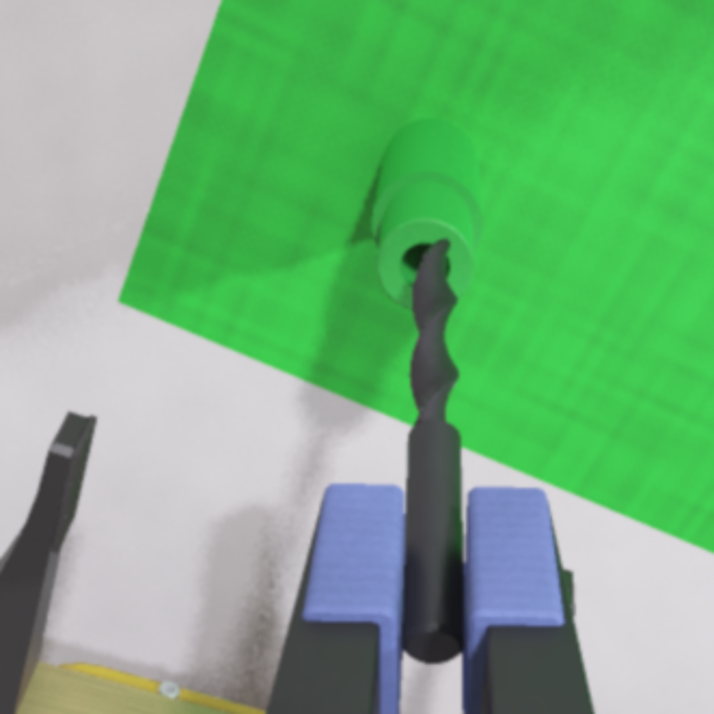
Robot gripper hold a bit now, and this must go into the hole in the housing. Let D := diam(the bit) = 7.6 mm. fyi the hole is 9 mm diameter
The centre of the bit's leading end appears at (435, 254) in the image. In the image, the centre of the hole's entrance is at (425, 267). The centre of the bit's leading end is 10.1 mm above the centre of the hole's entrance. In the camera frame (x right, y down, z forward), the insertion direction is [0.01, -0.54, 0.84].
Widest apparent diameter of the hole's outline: 51 px
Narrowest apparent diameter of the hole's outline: 48 px
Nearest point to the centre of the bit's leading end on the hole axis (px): (423, 288)
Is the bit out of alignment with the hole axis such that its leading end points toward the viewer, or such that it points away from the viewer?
Toward
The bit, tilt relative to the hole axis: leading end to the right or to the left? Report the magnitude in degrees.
Left, 1°
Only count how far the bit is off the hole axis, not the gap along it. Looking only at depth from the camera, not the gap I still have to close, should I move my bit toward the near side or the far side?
Toward the far side.
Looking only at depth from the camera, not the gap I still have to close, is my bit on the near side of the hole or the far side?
It's on the near side.
